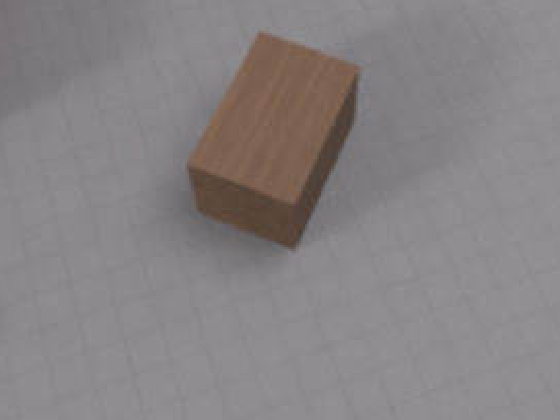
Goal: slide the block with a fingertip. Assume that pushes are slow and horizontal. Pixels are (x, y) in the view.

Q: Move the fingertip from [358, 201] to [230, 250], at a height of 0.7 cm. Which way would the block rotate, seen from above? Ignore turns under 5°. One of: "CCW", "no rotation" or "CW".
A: CW
